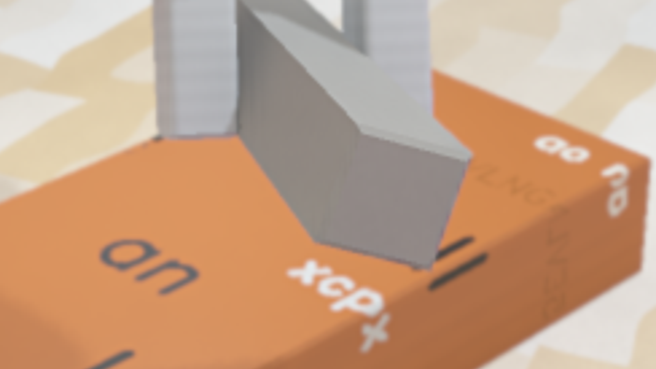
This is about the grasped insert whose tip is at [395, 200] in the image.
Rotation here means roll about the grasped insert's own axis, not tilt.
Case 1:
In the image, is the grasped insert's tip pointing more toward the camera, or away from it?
toward
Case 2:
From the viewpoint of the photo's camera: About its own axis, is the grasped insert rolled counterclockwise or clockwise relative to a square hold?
clockwise
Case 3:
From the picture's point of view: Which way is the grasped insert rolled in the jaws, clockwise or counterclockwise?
clockwise
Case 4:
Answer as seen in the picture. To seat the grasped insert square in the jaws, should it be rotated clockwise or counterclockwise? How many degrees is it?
counterclockwise, 17°
